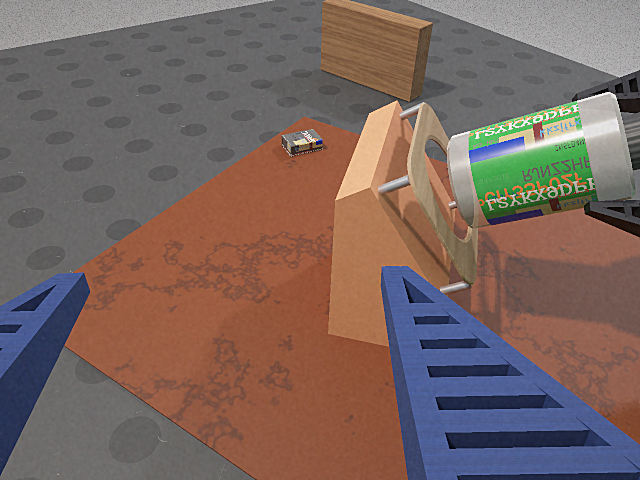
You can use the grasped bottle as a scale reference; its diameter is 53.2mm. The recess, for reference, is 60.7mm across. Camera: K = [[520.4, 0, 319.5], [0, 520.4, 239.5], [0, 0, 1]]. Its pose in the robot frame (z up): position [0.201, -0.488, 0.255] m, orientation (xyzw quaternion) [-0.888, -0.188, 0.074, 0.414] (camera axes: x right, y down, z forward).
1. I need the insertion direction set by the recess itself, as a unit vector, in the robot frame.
[-0.82, -0.13, -0.56]

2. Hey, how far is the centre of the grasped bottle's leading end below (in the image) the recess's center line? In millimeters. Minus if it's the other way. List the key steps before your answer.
Leading end at [461, 183], recess at [449, 188]
Gap along the axis ≈ 7.5 mm
Pushed straight in, it lands at [448, 187]
Its miss has a component of 1.1 px up in the image
Scale that way ≈ 1.76 px/mm
Offset = 1.1 / 1.76 = 0.6 mm
So: -0.6

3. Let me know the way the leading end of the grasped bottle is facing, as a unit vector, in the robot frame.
[-0.88, -0.10, -0.47]

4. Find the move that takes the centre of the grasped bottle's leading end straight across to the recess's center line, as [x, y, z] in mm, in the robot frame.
[0.5, 0.9, -1.0]

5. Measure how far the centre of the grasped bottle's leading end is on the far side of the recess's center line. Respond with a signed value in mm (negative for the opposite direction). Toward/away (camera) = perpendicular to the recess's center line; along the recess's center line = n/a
-1.3
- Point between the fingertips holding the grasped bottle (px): [580, 152]
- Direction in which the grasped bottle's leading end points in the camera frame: [-0.86, 0.18, 0.48]
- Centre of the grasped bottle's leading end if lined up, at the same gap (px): [462, 183]
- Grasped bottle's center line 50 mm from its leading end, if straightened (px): [554, 150]
